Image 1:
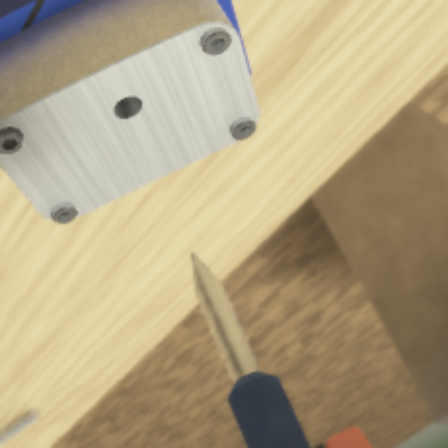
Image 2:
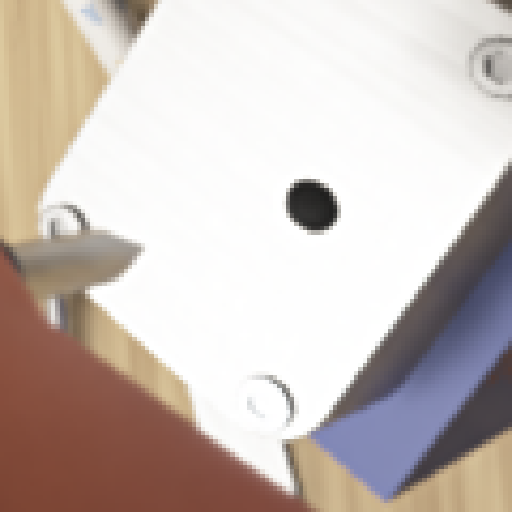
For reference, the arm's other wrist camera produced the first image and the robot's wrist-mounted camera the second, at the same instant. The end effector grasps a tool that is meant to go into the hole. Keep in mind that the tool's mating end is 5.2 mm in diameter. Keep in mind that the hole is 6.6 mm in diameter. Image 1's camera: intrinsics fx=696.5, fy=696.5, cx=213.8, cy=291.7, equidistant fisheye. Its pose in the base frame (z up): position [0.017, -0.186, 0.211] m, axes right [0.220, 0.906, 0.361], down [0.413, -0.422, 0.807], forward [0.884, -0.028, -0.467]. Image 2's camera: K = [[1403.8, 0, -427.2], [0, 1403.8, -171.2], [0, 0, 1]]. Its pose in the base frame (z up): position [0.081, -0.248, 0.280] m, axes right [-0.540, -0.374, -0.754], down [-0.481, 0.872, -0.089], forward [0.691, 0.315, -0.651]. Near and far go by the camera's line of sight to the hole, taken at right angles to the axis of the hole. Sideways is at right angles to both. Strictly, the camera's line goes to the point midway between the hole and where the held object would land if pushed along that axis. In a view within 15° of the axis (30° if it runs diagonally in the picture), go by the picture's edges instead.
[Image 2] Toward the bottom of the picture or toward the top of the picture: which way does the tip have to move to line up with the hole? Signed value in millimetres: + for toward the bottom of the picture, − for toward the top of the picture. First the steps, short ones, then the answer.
Tip at [143, 247], hole at [311, 206]
Gap along the axis ≈ 41.6 mm
Pushed straight in, it lands at [316, 210]
Its miss has a component of 5.3 px toward the bottom of the picture
Scale that way ≈ 9.18 px/mm
Offset = 5.3 / 9.18 = 0.6 mm
Answer: -0.6

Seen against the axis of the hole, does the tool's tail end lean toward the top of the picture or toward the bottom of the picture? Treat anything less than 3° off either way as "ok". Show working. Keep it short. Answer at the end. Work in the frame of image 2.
Tip at [143, 247]
10 mm back along its center line: [91, 258]
If it were straight, that would be at [91, 258]
The difference has a component of 0.1 px toward the top of the picture
At about 11.47 px/mm, that's 0.1 / 11.47 = 0.0 mm
Its tail end leans asin(0.0 / 10) = 0° that way
Answer: ok

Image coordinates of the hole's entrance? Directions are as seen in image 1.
[128, 107]

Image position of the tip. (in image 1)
[192, 253]

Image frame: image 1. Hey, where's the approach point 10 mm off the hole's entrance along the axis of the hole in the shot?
[141, 138]

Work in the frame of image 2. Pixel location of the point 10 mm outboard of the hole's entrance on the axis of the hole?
[275, 213]

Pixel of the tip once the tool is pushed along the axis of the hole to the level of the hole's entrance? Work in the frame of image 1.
[127, 105]

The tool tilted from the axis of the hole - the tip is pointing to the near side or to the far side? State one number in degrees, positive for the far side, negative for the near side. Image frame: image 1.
0
